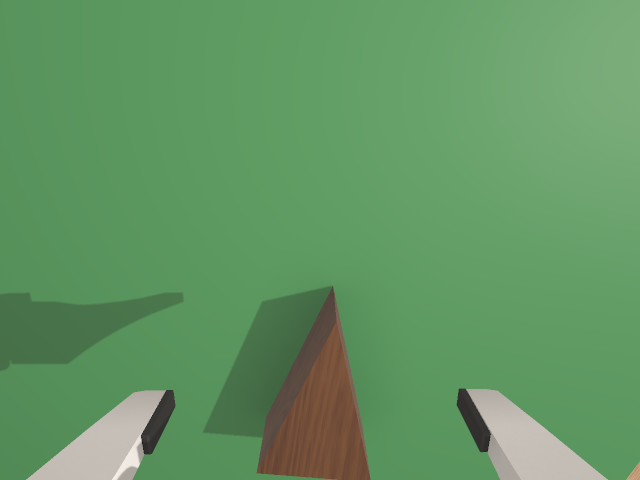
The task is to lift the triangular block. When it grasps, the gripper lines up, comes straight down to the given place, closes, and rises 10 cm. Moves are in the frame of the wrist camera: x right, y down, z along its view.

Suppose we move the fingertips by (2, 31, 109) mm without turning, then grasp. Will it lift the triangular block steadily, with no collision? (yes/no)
yes

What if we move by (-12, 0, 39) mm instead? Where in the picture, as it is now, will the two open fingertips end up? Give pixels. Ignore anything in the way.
(184, 352) and (385, 351)

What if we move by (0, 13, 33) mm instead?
(212, 395) and (422, 394)

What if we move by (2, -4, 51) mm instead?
(229, 333) and (414, 332)

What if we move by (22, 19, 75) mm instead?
(285, 369) and (445, 369)

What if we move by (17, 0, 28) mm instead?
(258, 362) and (477, 361)

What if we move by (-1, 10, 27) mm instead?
(202, 393) and (423, 392)

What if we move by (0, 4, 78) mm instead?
(239, 335) and (396, 334)
